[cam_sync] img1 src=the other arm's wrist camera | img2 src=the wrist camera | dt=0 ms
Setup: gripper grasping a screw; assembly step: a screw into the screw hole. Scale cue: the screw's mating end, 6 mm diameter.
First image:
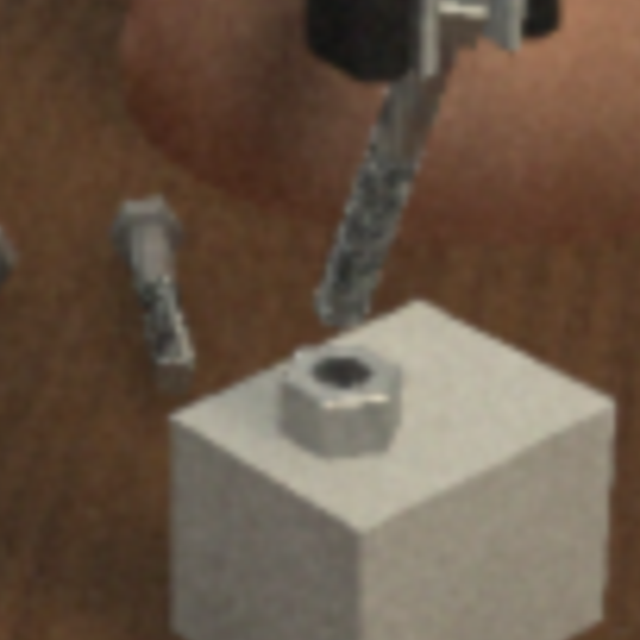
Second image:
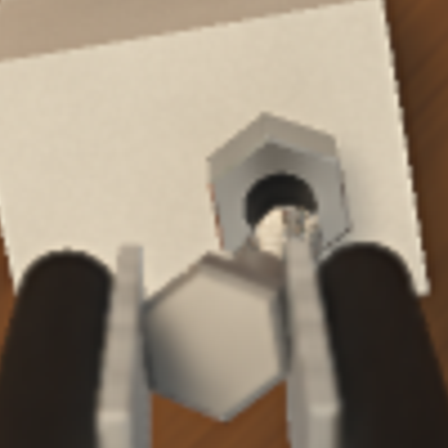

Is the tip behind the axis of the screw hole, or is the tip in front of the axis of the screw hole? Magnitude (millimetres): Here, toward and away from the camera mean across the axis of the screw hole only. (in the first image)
In front, 0.3 mm

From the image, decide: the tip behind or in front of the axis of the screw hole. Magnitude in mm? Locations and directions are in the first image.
In front, 0.3 mm

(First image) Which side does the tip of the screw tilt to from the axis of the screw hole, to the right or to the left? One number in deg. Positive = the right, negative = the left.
-15

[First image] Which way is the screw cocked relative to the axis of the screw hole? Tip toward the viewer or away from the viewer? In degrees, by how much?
Away, 4 degrees

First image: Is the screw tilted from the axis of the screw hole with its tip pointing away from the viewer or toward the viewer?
Away

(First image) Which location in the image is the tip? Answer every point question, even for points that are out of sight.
[338, 313]

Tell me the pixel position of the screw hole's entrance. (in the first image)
[341, 372]

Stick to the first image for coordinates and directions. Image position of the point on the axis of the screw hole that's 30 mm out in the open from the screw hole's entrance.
[345, 135]

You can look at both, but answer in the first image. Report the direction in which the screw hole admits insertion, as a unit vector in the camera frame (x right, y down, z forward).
[0.06, 0.91, 0.42]

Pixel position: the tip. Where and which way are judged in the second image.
[291, 238]

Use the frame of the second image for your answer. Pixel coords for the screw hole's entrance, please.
[280, 207]

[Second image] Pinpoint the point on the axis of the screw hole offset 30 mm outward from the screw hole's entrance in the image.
[299, 343]

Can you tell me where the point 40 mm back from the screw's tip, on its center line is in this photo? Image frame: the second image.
[219, 333]

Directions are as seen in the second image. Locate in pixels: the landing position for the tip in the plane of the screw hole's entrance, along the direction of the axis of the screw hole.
[286, 207]

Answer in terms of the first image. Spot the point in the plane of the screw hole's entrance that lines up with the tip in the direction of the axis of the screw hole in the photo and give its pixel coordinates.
[337, 373]

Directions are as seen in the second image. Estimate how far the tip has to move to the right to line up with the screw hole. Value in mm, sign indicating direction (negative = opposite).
-0.6
